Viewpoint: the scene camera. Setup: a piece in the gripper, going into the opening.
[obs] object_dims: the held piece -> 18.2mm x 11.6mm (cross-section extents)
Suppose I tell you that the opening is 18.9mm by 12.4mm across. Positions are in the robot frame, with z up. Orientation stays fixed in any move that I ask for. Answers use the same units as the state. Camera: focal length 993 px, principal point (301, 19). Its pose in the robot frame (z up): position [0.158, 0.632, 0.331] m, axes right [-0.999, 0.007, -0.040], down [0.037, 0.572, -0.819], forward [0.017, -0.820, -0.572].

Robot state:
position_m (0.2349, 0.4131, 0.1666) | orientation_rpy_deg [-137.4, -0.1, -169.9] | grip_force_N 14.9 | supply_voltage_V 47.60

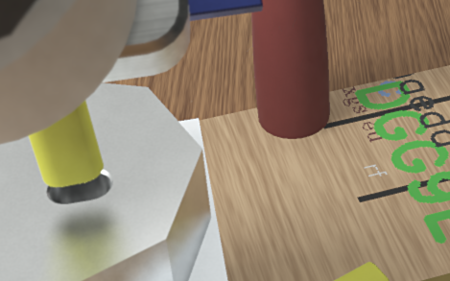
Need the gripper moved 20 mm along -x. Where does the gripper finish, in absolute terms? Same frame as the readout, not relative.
(0.2149, 0.4131, 0.1666)

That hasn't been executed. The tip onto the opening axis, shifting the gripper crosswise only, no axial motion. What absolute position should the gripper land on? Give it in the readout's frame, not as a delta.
(0.2359, 0.4077, 0.1666)
